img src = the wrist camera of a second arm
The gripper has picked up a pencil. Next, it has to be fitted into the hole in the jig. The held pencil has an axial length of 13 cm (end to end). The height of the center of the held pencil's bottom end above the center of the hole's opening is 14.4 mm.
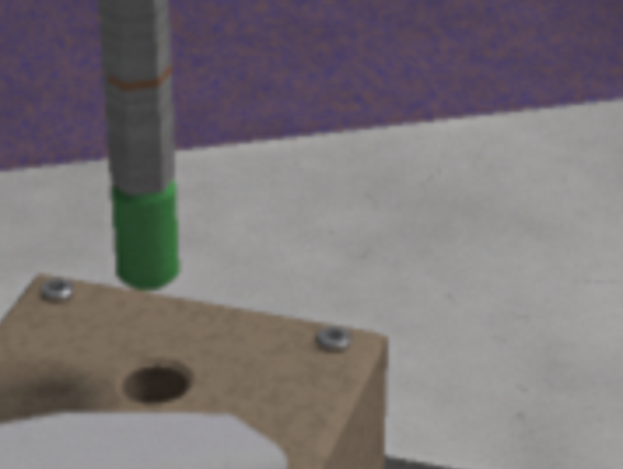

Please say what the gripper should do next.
It's lined up and straight, so push it straight in.
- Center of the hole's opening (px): (154, 380)
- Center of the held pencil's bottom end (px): (148, 278)
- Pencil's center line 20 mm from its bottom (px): (139, 123)
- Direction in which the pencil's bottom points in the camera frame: [0.03, 0.80, 0.61]
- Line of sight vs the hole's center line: 55°
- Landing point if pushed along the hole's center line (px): (153, 380)
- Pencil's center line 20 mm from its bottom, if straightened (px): (139, 123)
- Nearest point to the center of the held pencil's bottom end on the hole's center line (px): (148, 278)
